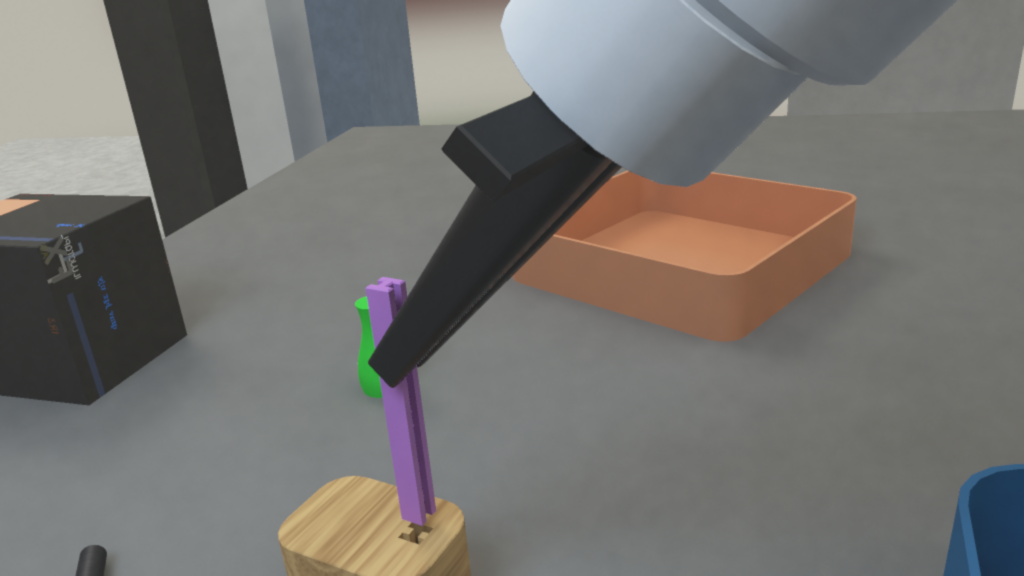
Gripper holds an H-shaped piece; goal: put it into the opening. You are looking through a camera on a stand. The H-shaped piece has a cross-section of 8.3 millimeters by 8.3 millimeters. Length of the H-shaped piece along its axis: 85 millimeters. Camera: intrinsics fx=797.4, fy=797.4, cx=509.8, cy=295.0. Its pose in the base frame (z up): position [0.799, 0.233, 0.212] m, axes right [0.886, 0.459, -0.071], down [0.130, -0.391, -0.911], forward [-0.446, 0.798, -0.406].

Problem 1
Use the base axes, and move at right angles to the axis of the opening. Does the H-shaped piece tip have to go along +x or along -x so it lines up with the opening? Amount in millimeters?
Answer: +x, 0.7 mm

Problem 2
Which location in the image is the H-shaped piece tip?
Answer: x=419, y=515

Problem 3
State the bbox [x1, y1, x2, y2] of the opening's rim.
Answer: [399, 521, 432, 544]

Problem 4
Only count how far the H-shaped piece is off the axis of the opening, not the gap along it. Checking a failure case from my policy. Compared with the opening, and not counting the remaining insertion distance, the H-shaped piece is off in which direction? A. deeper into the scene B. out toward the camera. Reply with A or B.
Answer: A

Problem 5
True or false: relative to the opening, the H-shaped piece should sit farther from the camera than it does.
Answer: False

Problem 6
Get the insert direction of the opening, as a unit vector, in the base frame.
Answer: [0.00, 0.00, -1.00]

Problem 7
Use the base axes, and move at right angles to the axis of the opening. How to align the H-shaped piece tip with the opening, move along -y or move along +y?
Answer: -y

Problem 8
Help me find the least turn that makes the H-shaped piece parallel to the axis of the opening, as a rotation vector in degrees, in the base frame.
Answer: [0, 0, 0]

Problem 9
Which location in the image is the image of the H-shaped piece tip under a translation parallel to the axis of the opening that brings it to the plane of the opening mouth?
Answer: x=420, y=525

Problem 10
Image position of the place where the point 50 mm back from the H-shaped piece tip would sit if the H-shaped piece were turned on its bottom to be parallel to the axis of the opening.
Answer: x=400, y=386

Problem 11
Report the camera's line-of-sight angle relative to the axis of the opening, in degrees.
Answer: 50°

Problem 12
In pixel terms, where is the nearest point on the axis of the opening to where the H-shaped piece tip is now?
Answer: x=414, y=523

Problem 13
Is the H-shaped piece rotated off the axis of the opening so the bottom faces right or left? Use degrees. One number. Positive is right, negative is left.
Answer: 0
